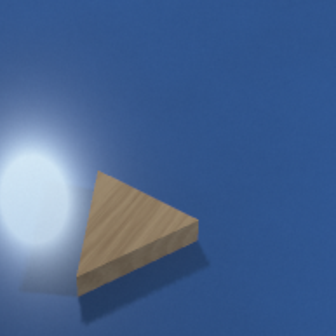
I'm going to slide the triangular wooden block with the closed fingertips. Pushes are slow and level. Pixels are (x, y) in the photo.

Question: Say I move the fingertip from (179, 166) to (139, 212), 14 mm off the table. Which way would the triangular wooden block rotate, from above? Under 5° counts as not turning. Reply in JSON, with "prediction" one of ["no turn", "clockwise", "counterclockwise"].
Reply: {"prediction": "no turn"}
